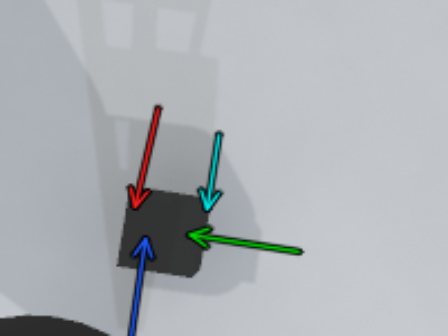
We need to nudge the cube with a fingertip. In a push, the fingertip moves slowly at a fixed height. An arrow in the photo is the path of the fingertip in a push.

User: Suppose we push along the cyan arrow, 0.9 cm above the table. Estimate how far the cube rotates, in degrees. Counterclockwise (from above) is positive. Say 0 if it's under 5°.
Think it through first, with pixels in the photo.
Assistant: The push goes from [219, 134] to [207, 209].
In the photo, it goes mostly down.
The center of mass is at [165, 231].
The push's line passes right of the center of mass.
Pushing down, right of the center of mass, turns it clockwise.
Answer: -15
